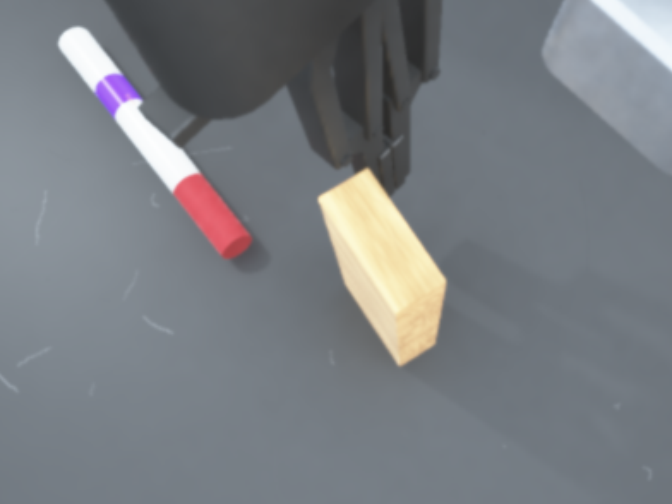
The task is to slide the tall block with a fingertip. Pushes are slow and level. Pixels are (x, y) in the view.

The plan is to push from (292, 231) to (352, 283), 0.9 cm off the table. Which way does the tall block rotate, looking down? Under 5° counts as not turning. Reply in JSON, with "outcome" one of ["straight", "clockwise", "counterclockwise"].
{"outcome": "straight"}
